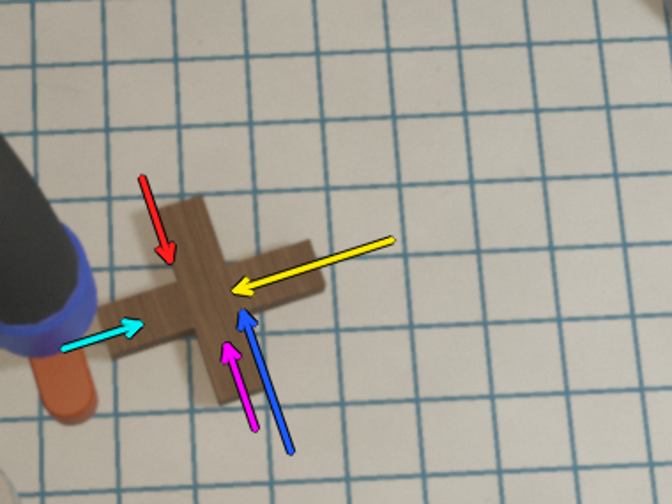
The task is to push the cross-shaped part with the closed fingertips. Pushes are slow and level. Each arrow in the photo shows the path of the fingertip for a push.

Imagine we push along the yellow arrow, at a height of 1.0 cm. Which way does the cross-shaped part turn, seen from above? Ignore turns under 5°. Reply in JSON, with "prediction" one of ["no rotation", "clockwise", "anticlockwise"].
{"prediction": "no rotation"}
